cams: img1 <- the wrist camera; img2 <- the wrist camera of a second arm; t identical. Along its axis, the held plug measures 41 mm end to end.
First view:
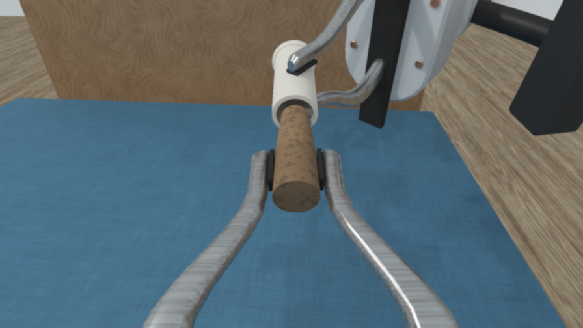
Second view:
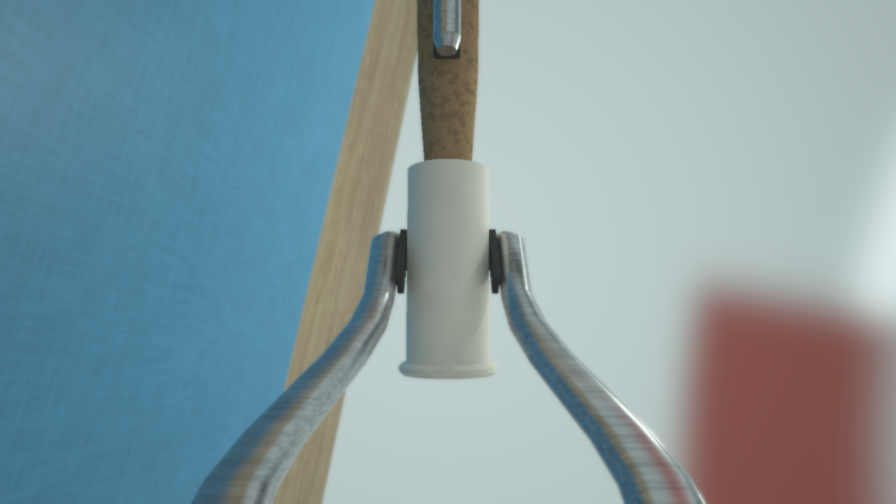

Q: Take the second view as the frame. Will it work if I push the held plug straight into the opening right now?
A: Yes. It's lined up and straight, so guide it straight in.
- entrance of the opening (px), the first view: [294, 114]
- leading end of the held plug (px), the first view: [294, 116]
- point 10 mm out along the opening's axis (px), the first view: [295, 130]
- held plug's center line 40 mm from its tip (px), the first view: [296, 193]
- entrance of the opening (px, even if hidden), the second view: [448, 170]
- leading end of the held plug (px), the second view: [448, 165]
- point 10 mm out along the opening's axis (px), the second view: [448, 128]
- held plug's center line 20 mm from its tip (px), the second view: [448, 81]
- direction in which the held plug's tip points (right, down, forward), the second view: [0.00, 0.99, -0.13]
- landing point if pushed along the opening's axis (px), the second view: [448, 170]
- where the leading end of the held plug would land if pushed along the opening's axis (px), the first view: [294, 114]
